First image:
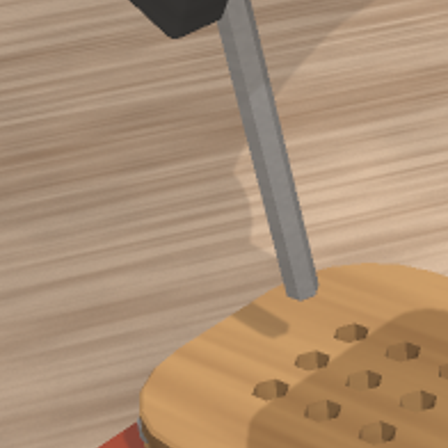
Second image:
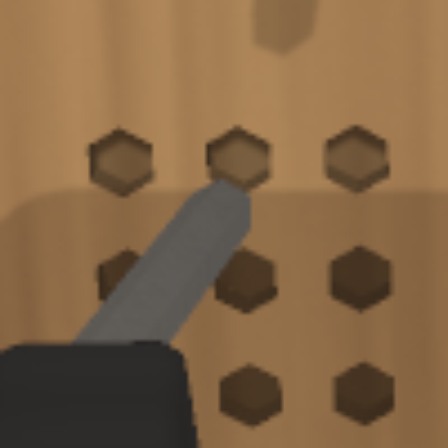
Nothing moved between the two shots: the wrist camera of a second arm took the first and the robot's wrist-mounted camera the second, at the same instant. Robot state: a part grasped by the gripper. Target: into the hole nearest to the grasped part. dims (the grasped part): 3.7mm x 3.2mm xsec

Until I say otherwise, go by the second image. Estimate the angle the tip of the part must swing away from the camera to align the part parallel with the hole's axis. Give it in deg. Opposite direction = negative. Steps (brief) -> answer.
Tip at [222, 209]
10 mm back along its center line: [175, 272]
If it were straight, that would be at [206, 272]
The difference has a component of 9.1 px away from the camera
At about 18.65 px/mm, that's 9.1 / 18.65 = 0.5 mm
Its rear end leans asin(0.5 / 10) = 3° that way, so its tip points toward the camera
Answer: +3

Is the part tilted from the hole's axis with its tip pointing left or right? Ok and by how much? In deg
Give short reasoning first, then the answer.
Tip at [222, 209]
10 mm back along its center line: [175, 272]
If it were straight, that would be at [206, 272]
The difference has a component of 30.2 px left
At about 20.13 px/mm, that's 30.2 / 20.13 = 1.5 mm
Its rear end leans asin(1.5 / 10) = 9° that way, so its tip points right
Answer: Right, 9°

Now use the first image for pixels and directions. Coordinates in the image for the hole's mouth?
[312, 360]

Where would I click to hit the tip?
[303, 292]

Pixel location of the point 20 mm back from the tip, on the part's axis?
[264, 134]

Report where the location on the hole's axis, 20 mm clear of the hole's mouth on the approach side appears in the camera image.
[294, 197]

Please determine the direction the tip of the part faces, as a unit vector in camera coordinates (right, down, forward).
[0.17, 0.81, 0.56]

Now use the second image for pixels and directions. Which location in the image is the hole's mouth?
[239, 161]

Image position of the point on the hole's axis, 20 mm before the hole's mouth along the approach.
[208, 280]

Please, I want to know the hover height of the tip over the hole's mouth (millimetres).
8.8 mm

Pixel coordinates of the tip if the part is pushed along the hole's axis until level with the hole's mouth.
[235, 161]

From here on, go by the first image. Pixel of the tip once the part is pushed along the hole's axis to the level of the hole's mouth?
[311, 361]

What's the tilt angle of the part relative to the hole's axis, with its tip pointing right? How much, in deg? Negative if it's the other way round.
+6

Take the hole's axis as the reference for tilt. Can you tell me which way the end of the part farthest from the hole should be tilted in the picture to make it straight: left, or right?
Right
